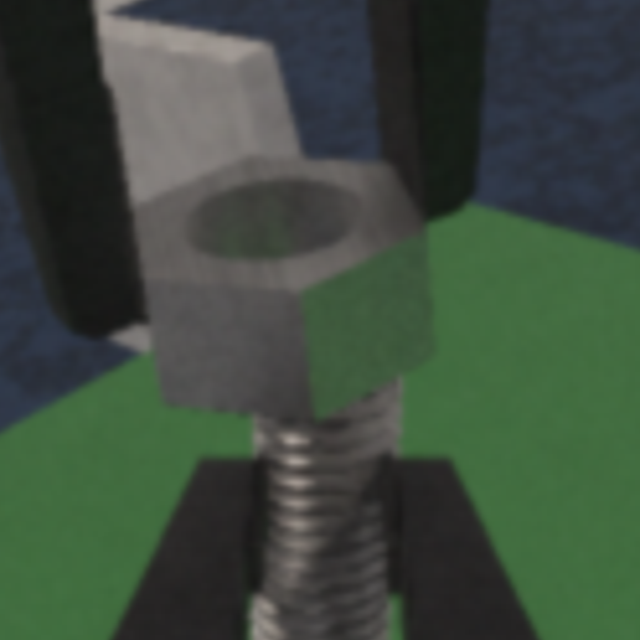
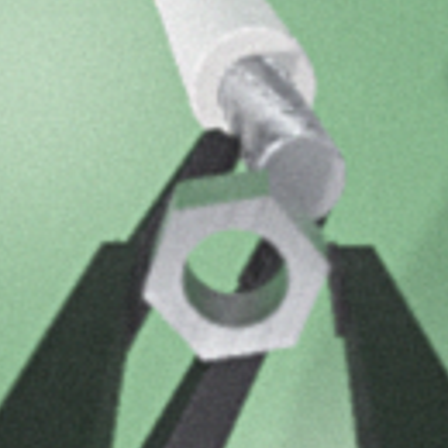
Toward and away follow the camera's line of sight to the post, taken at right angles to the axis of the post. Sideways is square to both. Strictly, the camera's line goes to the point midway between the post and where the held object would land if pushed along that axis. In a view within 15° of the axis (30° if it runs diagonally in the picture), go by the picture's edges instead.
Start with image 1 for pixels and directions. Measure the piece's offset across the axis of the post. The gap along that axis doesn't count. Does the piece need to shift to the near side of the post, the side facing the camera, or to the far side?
far
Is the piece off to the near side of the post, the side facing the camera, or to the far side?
near
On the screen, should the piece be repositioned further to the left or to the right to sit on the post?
It should be repositioned further to the right.
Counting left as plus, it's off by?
3 mm
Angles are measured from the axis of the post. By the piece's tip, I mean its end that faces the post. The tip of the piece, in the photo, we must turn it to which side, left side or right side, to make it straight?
left
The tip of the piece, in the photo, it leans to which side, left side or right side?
right
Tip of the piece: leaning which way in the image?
Right
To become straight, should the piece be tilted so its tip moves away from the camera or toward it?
It should be tilted so its tip moves toward the camera.
